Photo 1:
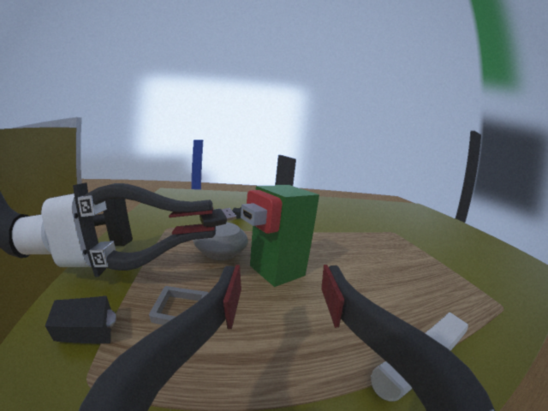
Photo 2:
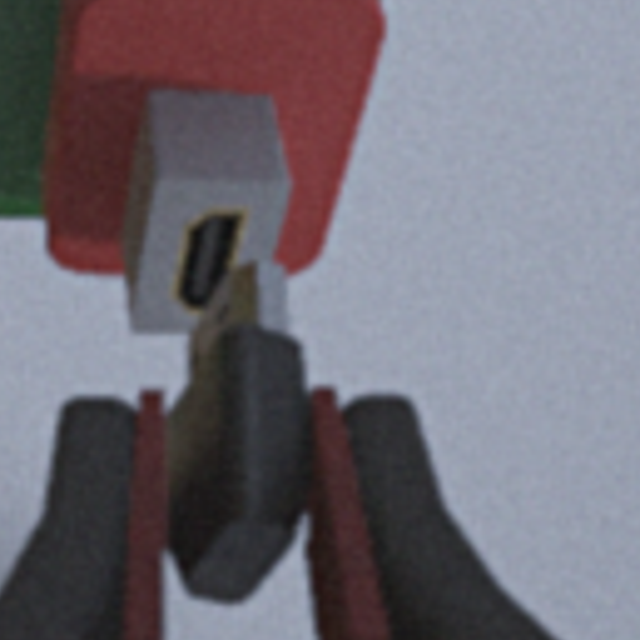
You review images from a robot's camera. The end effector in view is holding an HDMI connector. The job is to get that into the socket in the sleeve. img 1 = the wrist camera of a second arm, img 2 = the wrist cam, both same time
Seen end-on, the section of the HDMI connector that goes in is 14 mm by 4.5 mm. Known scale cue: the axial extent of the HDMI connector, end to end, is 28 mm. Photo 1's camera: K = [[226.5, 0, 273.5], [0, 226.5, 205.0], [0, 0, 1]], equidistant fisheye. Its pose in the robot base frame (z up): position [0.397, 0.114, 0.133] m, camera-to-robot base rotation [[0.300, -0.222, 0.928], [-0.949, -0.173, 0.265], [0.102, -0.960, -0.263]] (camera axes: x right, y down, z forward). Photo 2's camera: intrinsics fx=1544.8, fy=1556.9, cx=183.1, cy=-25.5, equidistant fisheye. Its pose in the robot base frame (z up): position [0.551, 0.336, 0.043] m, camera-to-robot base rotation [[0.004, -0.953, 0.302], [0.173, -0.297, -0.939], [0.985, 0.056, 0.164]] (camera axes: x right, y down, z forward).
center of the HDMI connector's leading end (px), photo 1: [232, 214]
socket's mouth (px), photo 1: [247, 214]
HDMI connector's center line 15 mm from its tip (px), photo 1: [216, 217]
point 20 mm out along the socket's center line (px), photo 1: [226, 217]
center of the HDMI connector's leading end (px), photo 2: [230, 309]
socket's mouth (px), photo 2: [207, 262]
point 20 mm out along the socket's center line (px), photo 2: [231, 425]
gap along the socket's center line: 11.1 mm
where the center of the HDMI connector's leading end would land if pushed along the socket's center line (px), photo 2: [216, 221]
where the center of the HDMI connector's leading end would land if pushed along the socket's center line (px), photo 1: [244, 212]

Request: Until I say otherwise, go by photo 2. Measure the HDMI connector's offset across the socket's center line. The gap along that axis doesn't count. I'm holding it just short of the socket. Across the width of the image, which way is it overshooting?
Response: To the right.

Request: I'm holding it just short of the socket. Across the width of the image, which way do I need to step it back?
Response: To the left.

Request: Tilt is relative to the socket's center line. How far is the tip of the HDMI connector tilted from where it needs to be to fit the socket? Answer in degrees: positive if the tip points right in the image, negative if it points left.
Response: +5°

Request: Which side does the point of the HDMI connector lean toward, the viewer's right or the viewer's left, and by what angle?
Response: The viewer's right, 5°

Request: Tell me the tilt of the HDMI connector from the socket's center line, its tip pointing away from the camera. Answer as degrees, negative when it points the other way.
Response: 4

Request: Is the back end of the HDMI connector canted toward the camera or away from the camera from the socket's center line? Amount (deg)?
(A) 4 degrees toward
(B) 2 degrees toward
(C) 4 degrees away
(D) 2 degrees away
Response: A

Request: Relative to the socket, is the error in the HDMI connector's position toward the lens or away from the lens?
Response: Toward the lens

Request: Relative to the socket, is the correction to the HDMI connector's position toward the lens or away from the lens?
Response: Away from the lens

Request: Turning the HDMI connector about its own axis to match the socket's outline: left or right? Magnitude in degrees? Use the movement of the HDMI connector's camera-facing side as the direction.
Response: 15 degrees left

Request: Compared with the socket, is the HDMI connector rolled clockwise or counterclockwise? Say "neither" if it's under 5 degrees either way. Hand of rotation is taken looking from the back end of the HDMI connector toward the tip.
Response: clockwise

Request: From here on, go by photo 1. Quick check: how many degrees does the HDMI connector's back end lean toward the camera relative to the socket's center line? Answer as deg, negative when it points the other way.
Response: -5

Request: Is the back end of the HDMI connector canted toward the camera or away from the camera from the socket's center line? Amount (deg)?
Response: 5 degrees away

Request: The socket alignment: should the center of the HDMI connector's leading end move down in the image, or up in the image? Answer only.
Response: down

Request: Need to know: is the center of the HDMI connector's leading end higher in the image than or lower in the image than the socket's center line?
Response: higher
